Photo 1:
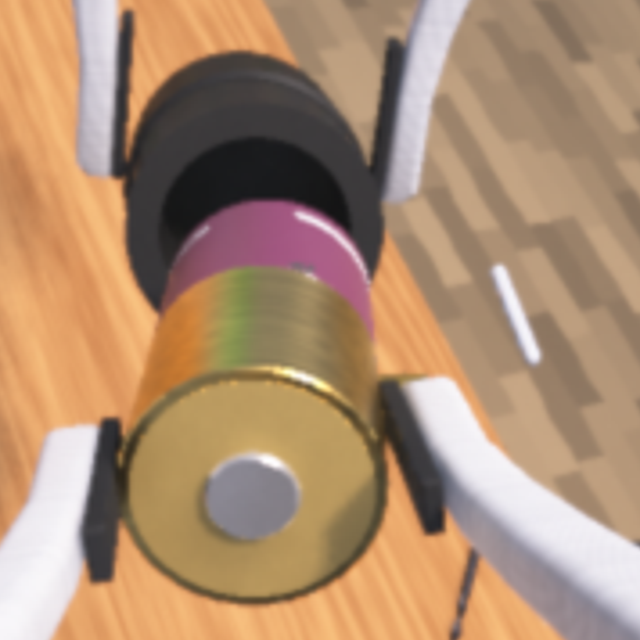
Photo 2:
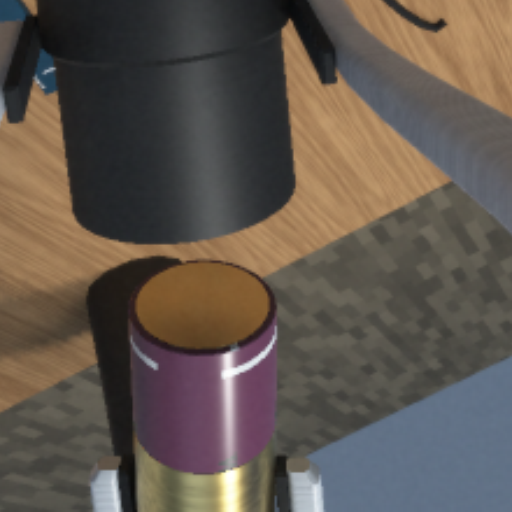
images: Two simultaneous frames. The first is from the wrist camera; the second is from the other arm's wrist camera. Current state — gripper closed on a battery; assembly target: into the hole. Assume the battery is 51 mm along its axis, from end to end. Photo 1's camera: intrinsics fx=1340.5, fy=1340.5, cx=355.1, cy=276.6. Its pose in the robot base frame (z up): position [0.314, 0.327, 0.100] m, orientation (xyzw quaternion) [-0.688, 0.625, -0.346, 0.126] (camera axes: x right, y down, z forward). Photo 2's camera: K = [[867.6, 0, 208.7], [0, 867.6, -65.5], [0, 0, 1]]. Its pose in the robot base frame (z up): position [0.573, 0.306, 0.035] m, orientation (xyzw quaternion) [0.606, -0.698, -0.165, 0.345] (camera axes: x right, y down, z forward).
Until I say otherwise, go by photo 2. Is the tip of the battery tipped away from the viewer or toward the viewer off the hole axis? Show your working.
Tip at (202, 302)
30 mm back along its center line: (205, 444)
If it were straight, that would be at (219, 457)
The difference has a component of 13.7 px away from the viewer
At about 3.91 px/mm, that's 13.7 / 3.91 = 3.5 mm
Its tail end leans asin(3.5 / 30) = 7° that way, so its tip points toward the viewer
=> toward

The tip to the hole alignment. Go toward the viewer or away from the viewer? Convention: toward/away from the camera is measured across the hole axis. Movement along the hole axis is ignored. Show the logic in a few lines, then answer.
Photo 2: tip at (202, 302), hole at (184, 190)
Photo 1: tip at (269, 295), hole at (255, 232)
Let g be the gap along the axis, d the offset away from photo 2's camera, and s the offset to the right in photo 2
s ≈ 1.0 mm
In photo 2 it looks 19.1 mm out along the axis: 0.92 g - 0.4 d = 19.1
In photo 1 it looks 8.3 mm out along the axis: 0.23 g + 0.93 d + 0.28 s = 8.3
Solving: g = 22.1 mm, d = 3.2 mm
=> toward

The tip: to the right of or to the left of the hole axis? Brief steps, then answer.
Tip at (202, 302), hole at (184, 190)
Gap along the axis ≈ 22.1 mm
Pushed straight in, it lands at (189, 182)
Its miss has a component of 5.9 px to the right
Scale that way ≈ 5.87 px/mm
Offset = 5.9 / 5.87 = 1.0 mm
=> right

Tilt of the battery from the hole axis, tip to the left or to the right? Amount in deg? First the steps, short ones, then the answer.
Tip at (202, 302)
30 mm back along its center line: (205, 444)
If it were straight, that would be at (219, 457)
The difference has a component of 13.1 px to the left
At about 5.51 px/mm, that's 13.1 / 5.51 = 2.4 mm
Its tail end leans asin(2.4 / 30) = 5° that way, so its tip points to the right
=> right, 5°

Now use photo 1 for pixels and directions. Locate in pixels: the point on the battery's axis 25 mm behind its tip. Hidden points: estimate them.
(262, 378)

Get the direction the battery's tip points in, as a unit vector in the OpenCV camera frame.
[-0.03, -0.36, 0.93]

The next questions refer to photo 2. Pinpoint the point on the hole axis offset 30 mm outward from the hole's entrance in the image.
(202, 355)

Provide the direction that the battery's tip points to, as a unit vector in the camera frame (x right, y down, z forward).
[-0.01, -0.97, -0.23]

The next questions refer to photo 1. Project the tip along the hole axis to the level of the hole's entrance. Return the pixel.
(260, 254)

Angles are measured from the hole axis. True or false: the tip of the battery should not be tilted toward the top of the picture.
True

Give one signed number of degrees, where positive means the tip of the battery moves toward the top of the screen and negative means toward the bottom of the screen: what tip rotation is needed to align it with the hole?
-6

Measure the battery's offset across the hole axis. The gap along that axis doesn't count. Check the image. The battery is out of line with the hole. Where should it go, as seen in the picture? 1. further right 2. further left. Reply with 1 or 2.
2

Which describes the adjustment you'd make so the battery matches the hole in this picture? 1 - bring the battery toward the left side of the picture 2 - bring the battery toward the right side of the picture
1
